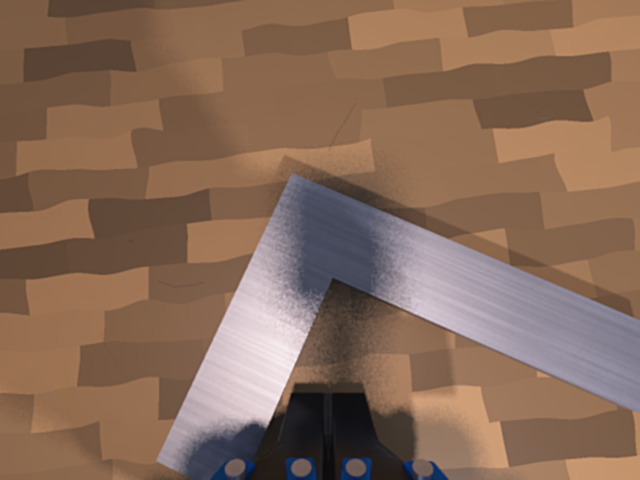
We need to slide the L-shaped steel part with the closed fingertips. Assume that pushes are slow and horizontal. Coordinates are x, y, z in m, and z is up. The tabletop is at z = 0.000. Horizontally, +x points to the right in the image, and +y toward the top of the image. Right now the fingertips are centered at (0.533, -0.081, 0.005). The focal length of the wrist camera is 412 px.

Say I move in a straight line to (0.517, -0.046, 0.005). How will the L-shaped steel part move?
It slides, and turns clockwise by about 25° (seen from above).

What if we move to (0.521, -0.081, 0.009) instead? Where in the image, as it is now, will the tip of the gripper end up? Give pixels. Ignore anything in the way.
(288, 422)

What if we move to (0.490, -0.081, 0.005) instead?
(187, 418)

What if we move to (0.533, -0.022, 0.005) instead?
(327, 226)
